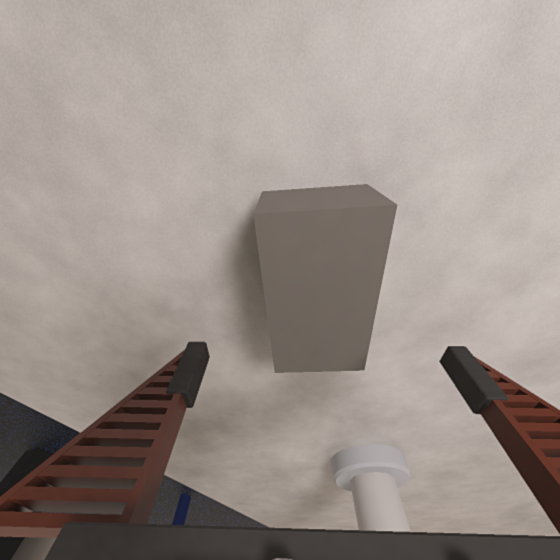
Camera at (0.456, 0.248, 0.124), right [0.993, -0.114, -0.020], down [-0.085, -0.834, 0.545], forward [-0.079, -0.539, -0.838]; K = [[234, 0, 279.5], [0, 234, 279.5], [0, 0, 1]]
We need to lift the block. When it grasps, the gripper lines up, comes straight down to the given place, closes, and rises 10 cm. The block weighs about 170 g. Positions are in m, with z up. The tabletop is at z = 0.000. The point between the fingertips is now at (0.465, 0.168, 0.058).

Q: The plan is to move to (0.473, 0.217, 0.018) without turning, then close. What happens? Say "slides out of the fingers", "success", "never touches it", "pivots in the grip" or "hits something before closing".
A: success
